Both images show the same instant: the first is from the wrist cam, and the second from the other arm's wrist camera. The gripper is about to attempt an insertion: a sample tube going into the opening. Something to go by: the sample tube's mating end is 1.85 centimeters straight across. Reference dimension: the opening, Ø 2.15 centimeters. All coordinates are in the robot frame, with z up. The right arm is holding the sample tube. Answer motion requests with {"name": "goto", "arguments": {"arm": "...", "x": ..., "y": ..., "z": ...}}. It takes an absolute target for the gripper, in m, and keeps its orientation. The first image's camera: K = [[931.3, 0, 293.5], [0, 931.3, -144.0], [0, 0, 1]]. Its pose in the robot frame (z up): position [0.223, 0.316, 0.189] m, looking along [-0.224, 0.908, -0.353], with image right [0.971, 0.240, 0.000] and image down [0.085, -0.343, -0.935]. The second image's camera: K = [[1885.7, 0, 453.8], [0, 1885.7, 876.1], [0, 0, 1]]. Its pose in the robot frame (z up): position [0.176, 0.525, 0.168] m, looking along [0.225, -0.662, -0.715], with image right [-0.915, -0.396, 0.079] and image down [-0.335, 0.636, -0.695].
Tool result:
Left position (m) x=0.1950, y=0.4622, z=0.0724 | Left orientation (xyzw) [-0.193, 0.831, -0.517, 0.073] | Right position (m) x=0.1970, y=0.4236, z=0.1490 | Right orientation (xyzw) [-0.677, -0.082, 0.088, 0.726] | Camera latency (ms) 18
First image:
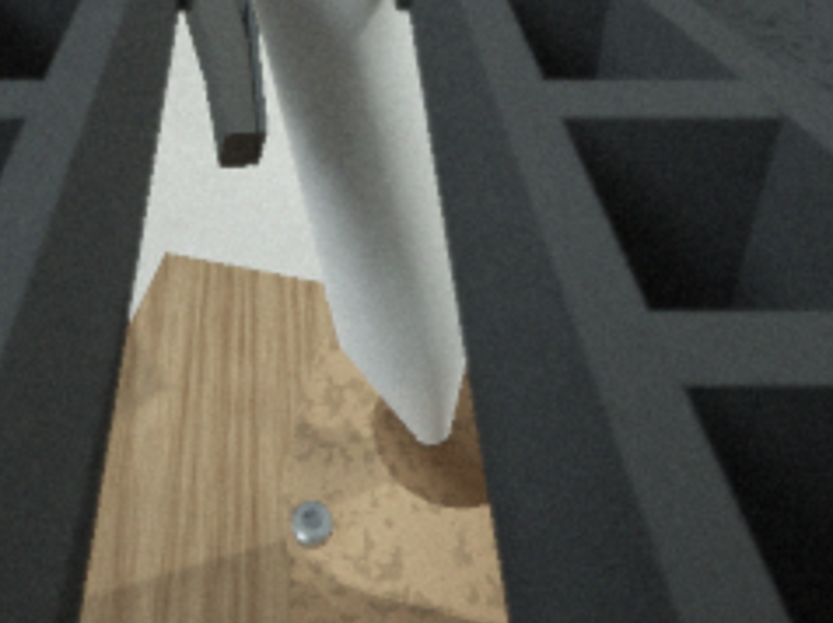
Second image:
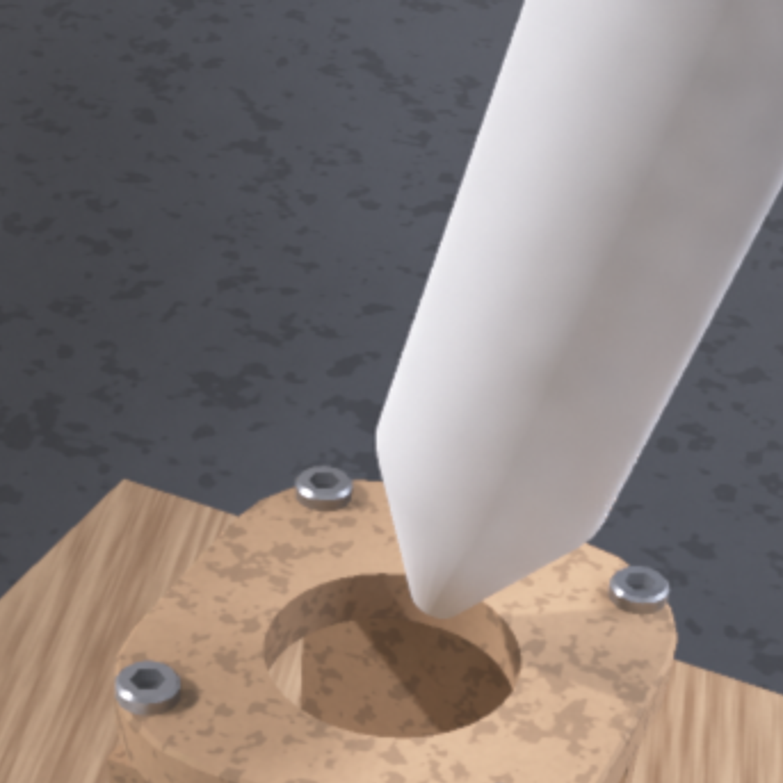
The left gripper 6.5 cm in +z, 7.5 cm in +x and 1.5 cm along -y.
{"name": "goto", "arguments": {"arm": "left", "x": 0.2700, "y": 0.4472, "z": 0.1374}}
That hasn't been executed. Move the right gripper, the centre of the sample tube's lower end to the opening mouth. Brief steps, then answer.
Now at x=0.1970, y=0.4236, z=0.1490
Move by x=0.0021, y=0.0038, z=-0.0041
x: 0.1970 + 0.0021 = 0.1991
y: 0.4236 + 0.0038 = 0.4274
z: 0.1490 - 0.0041 = 0.1449
=> {"name": "goto", "arguments": {"arm": "right", "x": 0.1991, "y": 0.4274, "z": 0.1449}}
